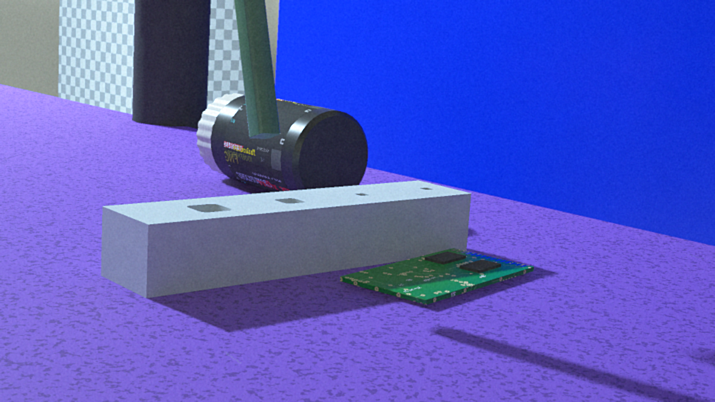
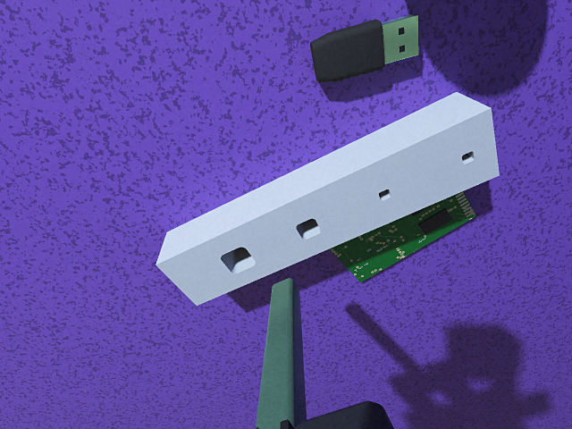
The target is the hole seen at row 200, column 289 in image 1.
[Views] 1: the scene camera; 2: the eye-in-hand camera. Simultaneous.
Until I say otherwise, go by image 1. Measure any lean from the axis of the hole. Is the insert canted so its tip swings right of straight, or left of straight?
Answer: Right

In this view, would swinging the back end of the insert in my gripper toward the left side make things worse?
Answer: Yes

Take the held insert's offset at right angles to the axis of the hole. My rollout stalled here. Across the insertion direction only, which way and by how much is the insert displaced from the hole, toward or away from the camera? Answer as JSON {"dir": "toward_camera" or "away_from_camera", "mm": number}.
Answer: {"dir": "toward_camera", "mm": 11}

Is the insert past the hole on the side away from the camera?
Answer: No

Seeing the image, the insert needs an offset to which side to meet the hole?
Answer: The right

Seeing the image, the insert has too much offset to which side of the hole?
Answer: The left

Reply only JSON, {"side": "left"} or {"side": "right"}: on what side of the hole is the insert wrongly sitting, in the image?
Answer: {"side": "left"}

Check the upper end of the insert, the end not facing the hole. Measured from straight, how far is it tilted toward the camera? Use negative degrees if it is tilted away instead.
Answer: -18°

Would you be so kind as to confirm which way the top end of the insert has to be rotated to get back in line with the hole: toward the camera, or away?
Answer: Toward

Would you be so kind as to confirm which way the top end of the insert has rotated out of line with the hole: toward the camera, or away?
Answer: Away
